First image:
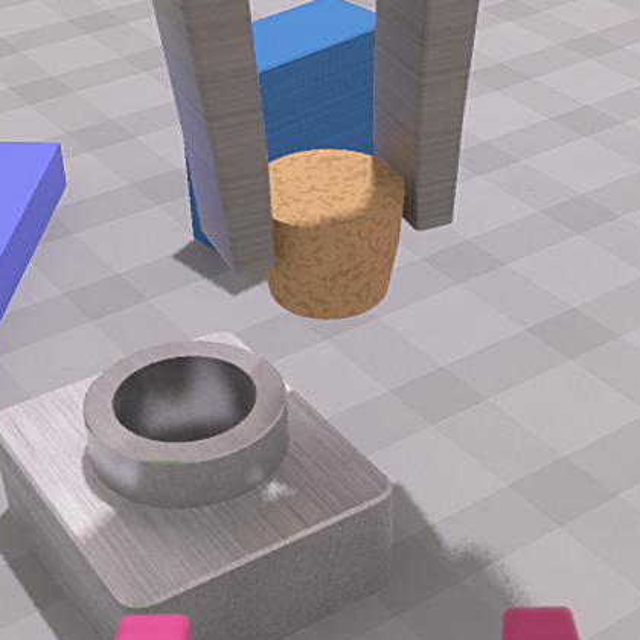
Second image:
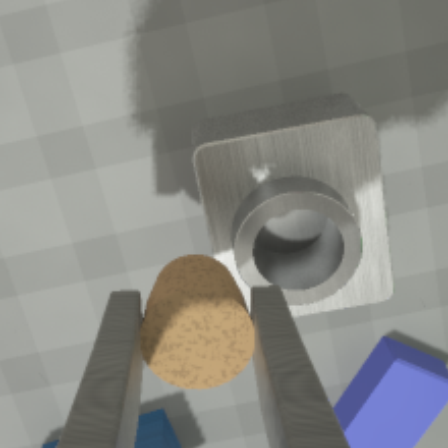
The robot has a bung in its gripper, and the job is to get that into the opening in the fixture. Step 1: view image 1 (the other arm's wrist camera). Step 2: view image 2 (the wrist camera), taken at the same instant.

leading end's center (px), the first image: [328, 285]
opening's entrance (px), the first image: [184, 397]
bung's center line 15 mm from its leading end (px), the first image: [327, 224]
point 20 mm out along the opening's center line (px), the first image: [175, 318]
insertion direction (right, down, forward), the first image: [0.02, 0.80, 0.60]
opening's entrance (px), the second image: [298, 250]
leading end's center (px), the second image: [195, 291]
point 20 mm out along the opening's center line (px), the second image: [310, 285]
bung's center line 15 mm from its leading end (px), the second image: [196, 320]
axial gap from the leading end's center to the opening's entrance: 16.8 mm
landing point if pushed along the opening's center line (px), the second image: [194, 261]
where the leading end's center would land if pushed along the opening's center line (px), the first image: [330, 349]

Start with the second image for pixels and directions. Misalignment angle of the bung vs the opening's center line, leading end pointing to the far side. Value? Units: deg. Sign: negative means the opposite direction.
2

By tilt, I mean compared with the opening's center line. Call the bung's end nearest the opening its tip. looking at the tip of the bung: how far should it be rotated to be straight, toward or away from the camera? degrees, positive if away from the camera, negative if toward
-2°
